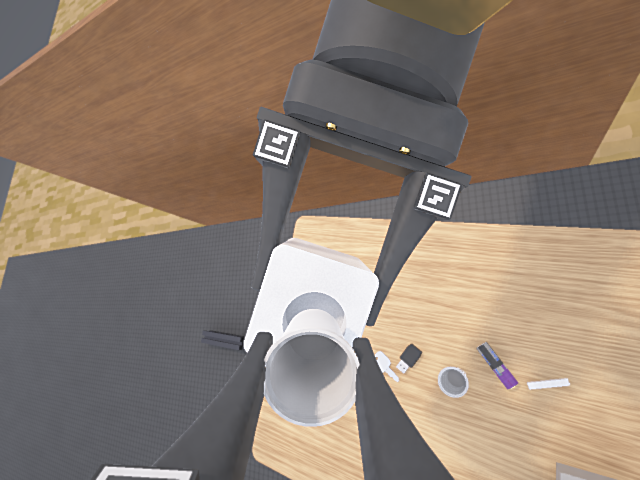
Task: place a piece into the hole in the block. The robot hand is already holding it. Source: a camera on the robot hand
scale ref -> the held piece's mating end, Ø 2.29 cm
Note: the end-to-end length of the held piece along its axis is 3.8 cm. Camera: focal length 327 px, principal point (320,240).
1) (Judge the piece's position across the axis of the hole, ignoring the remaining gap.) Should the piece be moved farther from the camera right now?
No
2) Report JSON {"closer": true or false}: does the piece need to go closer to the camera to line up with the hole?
{"closer": true}
